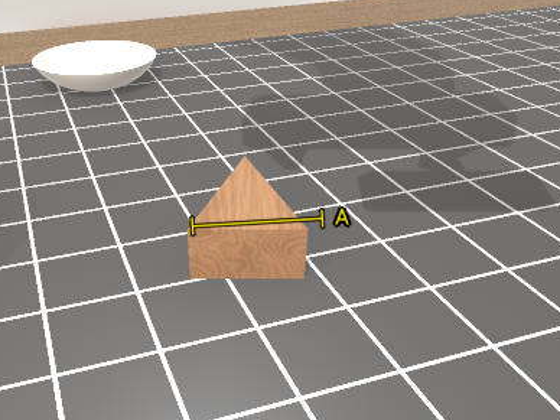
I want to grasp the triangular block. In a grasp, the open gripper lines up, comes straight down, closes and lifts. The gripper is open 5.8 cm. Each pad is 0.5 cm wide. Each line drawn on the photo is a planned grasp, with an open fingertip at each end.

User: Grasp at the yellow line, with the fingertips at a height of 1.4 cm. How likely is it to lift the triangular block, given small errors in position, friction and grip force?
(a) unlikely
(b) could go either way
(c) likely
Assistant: c
